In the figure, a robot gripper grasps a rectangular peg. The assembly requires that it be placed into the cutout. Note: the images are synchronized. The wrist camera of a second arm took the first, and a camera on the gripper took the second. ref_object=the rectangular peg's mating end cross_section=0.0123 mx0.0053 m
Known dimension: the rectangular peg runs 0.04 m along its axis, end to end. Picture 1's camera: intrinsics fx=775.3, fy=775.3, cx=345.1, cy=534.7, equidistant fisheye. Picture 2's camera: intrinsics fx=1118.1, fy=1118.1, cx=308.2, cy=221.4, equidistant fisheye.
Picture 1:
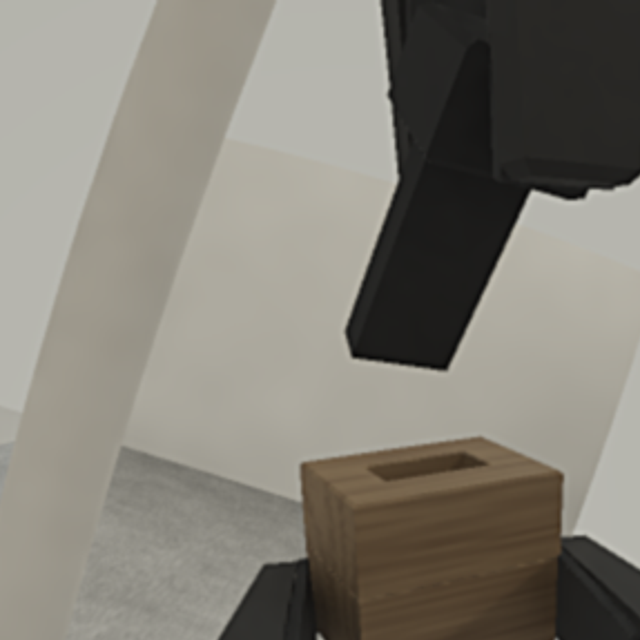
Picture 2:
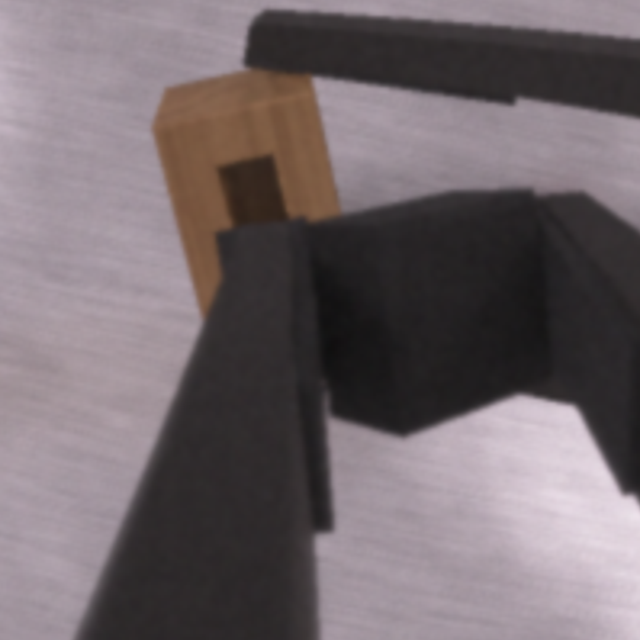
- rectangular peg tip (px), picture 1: (395, 352)
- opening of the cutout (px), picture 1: (427, 465)
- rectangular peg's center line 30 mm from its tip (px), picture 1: (487, 129)
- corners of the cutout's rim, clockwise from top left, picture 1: (364, 466), (463, 451), (490, 464), (386, 481)
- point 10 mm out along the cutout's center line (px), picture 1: (425, 386)
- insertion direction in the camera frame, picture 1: [0.05, 0.93, 0.36]
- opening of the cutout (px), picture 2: (257, 215)
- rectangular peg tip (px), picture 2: (242, 281)
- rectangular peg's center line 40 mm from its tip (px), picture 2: (478, 309)
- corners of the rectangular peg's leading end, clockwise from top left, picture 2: (213, 231), (254, 222), (271, 329), (230, 340)
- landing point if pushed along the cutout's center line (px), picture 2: (243, 239)
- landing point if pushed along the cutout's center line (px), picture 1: (399, 463)

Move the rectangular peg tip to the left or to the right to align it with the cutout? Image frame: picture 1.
right

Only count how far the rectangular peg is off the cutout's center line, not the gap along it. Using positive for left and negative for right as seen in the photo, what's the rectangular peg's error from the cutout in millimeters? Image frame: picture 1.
+3.5 mm

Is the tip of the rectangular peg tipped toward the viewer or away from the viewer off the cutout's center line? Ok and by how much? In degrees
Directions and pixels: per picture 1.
away, 27°

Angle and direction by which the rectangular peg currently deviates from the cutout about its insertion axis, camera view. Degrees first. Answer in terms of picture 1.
7° clockwise

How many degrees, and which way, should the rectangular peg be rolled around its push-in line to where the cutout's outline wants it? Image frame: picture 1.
7° counterclockwise.

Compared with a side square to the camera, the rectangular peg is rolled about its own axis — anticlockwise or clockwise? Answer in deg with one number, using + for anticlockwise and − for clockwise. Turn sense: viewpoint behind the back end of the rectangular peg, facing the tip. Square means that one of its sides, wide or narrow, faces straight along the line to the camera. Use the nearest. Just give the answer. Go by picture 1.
25

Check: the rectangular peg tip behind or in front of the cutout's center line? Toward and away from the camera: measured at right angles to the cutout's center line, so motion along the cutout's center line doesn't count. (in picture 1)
behind

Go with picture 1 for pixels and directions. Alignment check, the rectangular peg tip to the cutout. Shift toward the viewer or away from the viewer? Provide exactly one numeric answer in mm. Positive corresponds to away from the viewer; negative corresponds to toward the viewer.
-1.1

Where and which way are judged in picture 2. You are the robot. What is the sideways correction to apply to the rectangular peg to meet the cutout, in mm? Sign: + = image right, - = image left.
+1.8 mm

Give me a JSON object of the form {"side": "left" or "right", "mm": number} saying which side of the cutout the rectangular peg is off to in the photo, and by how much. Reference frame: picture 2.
{"side": "left", "mm": 1.8}

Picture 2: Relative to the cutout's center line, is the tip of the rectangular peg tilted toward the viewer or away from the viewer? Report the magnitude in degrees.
away, 17°

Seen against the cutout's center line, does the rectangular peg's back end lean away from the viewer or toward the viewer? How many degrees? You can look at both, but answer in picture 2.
toward, 17°
